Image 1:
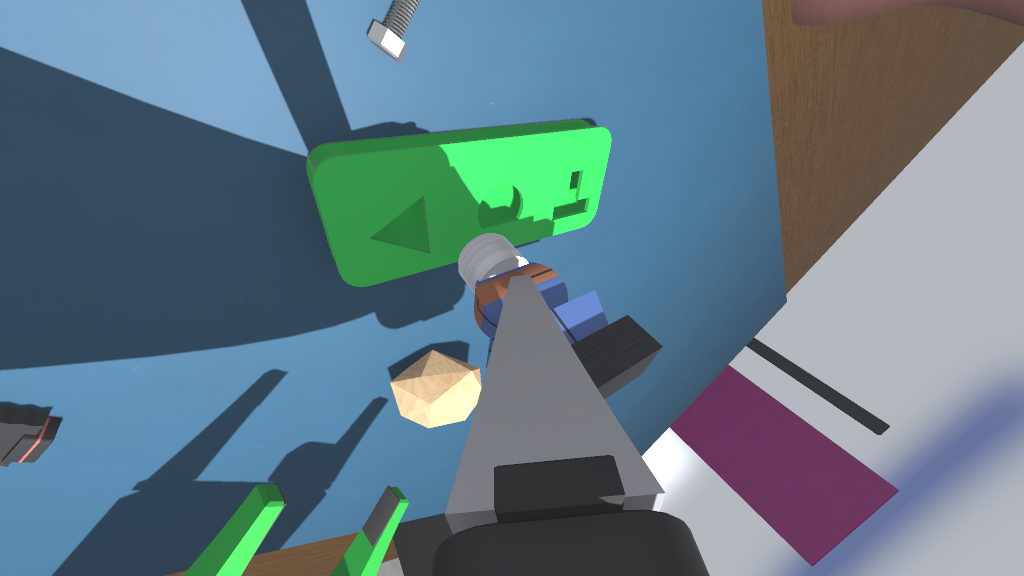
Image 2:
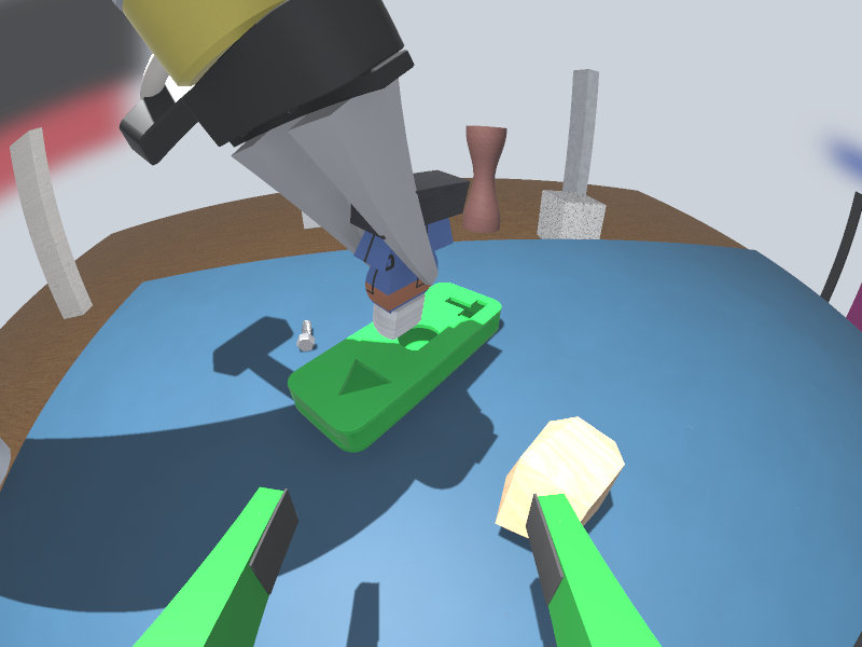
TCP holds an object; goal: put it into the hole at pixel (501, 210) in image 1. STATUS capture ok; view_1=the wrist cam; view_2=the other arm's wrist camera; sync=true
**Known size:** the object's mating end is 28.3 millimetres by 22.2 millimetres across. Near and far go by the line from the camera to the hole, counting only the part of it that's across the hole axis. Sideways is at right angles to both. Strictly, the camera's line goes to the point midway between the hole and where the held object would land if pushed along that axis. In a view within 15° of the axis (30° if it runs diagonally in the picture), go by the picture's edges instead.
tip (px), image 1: (481, 254)
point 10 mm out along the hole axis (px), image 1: (510, 217)
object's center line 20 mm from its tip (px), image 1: (503, 281)
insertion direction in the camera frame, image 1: [-0.52, -0.54, 0.66]
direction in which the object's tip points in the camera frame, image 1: [-0.55, -0.65, 0.53]
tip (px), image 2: (397, 325)
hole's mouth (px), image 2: (419, 336)
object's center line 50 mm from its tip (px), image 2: (407, 247)
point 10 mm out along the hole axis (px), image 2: (418, 324)
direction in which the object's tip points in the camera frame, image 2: [-0.16, 0.76, 0.63]
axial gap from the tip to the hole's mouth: 27 mm
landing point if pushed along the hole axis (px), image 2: (399, 360)
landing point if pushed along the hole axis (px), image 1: (458, 230)
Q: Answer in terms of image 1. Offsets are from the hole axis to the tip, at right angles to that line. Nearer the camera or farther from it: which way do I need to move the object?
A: Farther from it.
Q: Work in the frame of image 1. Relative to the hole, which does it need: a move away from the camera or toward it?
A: away
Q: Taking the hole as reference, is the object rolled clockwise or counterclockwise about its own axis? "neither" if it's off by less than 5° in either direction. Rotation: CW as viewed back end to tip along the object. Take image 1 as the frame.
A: neither
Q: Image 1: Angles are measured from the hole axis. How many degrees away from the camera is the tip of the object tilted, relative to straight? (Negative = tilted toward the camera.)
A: -9°
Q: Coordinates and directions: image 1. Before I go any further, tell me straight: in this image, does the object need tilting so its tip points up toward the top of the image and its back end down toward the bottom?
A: No
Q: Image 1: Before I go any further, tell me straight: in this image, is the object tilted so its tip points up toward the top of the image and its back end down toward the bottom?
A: Yes
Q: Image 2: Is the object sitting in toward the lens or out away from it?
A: in
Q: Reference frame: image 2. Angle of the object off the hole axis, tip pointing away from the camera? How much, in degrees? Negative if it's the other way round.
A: 5
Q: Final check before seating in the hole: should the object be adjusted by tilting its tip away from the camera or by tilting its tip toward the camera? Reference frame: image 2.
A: It should be adjusted by tilting its tip 5° toward the camera.
